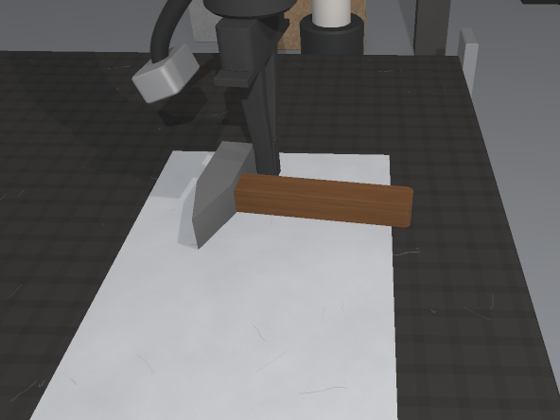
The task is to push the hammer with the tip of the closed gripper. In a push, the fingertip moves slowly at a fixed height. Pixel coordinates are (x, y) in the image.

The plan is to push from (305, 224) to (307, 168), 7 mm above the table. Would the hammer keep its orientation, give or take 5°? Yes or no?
No
